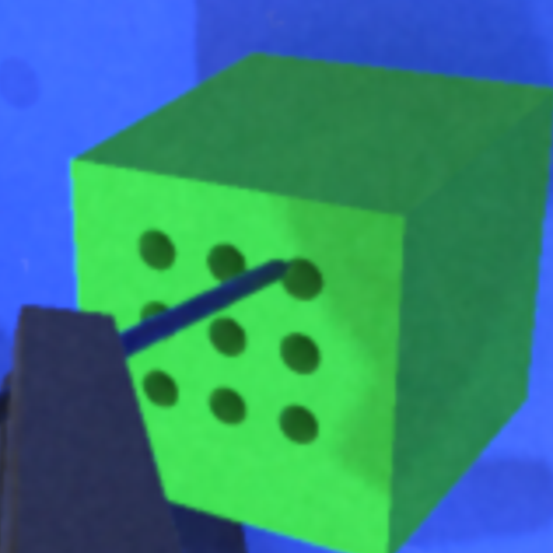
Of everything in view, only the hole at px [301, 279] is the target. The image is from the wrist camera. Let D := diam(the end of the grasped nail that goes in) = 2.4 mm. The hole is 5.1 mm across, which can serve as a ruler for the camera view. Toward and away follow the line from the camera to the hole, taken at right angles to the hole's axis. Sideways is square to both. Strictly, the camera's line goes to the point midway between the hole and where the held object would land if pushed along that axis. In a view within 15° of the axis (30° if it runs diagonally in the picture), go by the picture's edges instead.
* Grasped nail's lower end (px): [290, 262]
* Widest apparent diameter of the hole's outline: 47 px
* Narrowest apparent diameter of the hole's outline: 39 px
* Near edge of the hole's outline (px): [316, 266]
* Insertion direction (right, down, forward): [0.61, -0.43, 0.67]
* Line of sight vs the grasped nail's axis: 28 degrees
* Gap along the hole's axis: 6.5 mm
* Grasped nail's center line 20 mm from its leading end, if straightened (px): [192, 340]
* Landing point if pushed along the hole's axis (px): [318, 239]
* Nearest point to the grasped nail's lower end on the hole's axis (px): [273, 302]

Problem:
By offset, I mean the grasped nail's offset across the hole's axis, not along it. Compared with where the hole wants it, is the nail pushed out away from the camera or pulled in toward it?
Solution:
Pulled in

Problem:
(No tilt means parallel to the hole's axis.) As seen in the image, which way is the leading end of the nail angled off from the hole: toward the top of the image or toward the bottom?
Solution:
bottom

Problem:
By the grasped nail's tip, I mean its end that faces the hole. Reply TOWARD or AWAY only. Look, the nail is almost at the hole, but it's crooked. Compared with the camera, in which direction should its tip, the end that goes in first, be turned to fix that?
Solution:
TOWARD

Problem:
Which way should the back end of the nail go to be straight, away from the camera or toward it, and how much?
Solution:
Away from the camera, 8 degrees.
